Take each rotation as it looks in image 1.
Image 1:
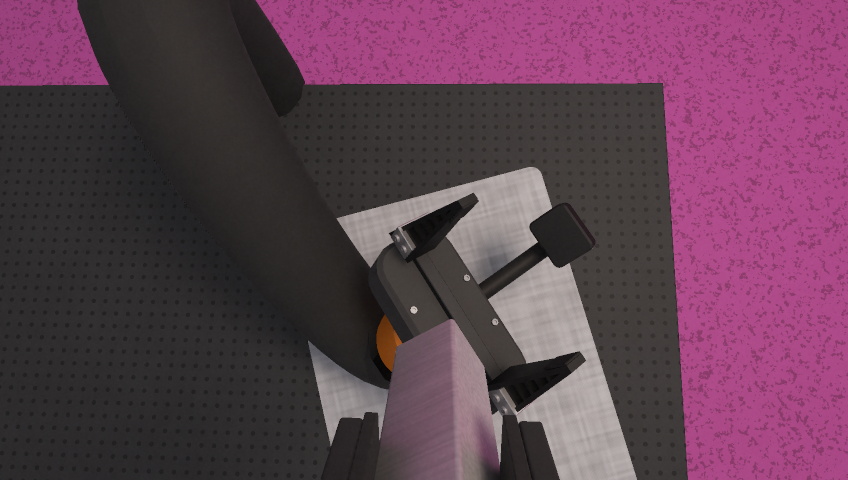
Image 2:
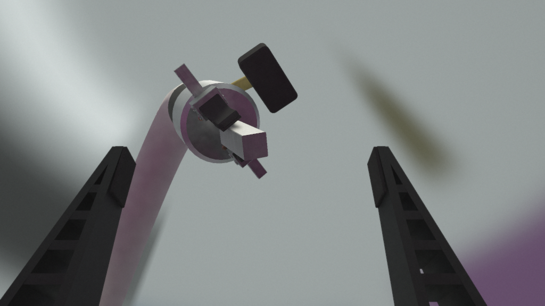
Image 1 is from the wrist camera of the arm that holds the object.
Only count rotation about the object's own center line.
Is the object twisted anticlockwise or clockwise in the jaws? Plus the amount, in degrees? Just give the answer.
31° anticlockwise
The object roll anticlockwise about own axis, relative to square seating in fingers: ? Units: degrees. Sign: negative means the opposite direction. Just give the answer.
31
